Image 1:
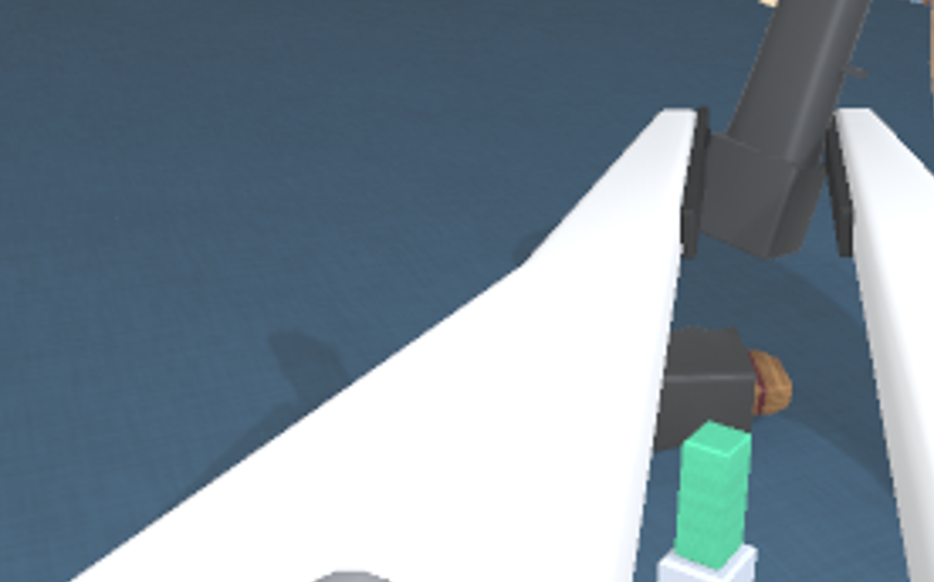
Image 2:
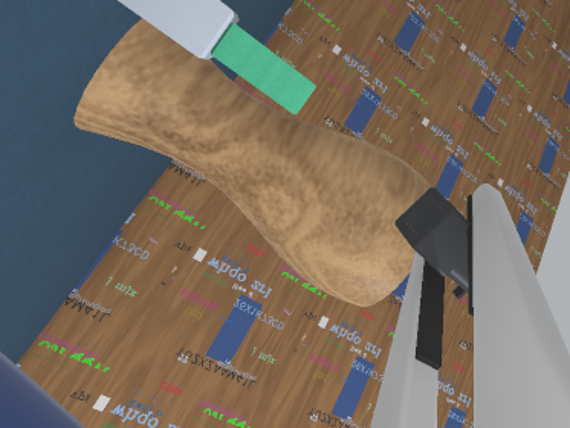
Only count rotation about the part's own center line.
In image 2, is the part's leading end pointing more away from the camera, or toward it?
Toward
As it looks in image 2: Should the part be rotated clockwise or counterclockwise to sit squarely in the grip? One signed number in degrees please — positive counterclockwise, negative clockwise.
-23
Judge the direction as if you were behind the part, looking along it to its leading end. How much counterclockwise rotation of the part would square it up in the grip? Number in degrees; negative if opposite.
+23
